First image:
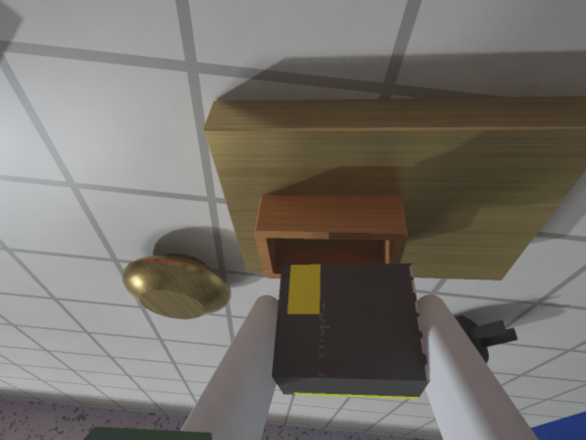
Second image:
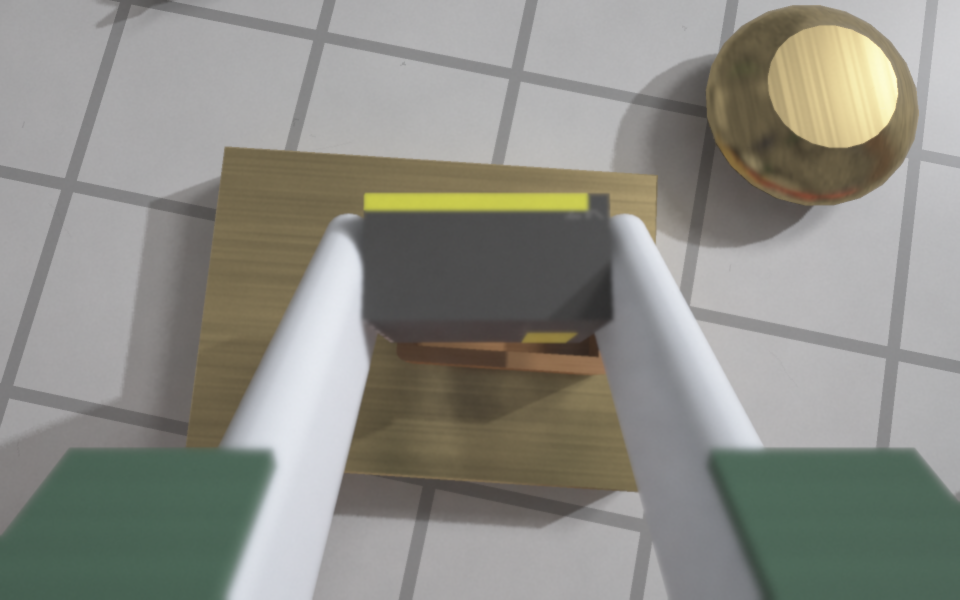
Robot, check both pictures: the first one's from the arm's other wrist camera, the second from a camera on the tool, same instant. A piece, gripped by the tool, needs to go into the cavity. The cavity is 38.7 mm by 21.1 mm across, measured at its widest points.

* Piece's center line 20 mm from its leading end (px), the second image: (486, 271)
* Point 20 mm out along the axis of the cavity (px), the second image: (515, 285)
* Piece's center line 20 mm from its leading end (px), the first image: (347, 345)
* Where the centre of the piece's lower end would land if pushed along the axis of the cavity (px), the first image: (344, 259)

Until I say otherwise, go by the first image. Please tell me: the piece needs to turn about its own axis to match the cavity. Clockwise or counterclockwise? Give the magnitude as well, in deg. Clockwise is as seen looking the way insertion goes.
4° clockwise
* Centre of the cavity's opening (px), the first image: (328, 258)

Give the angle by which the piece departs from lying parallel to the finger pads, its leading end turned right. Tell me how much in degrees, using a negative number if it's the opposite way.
0
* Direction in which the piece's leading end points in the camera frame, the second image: [0.00, 0.17, 0.98]

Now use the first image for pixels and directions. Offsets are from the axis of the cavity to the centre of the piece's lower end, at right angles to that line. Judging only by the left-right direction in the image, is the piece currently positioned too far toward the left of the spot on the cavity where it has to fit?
No
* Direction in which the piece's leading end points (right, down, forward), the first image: [0.06, -0.79, 0.61]
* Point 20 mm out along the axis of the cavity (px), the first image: (328, 317)
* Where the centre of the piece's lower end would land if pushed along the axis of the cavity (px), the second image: (484, 299)
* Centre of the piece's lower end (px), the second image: (485, 293)

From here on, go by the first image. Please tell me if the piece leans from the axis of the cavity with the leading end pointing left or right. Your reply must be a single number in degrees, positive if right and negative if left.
-1

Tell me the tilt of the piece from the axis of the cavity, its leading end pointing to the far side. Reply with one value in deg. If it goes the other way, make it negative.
-2

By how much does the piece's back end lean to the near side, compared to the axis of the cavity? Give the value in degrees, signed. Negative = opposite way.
-2
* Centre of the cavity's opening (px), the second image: (509, 301)
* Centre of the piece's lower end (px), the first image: (345, 280)

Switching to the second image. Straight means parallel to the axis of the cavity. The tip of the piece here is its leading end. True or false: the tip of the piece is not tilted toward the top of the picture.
True

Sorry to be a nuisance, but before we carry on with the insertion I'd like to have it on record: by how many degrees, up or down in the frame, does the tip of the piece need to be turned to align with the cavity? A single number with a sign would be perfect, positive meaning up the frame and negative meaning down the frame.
+2°
